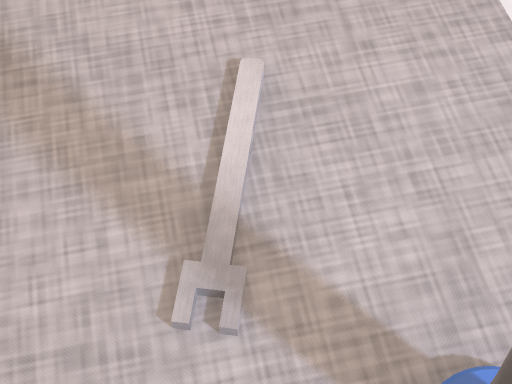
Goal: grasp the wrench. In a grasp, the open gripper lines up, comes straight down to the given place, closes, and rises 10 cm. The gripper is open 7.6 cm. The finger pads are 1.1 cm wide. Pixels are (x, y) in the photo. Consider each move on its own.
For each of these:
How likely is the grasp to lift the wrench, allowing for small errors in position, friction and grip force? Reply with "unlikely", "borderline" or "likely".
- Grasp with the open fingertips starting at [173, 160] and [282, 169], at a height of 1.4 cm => unlikely
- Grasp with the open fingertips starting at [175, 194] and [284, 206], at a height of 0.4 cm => likely
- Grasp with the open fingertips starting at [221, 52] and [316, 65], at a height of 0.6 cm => unlikely
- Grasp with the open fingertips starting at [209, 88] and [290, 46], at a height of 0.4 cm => unlikely
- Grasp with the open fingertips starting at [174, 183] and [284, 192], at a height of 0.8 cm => borderline
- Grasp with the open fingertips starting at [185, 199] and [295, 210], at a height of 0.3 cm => likely
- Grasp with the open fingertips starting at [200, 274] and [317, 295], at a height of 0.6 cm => unlikely
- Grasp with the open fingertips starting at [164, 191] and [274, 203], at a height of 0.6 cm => likely
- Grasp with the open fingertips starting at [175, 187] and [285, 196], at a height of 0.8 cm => likely
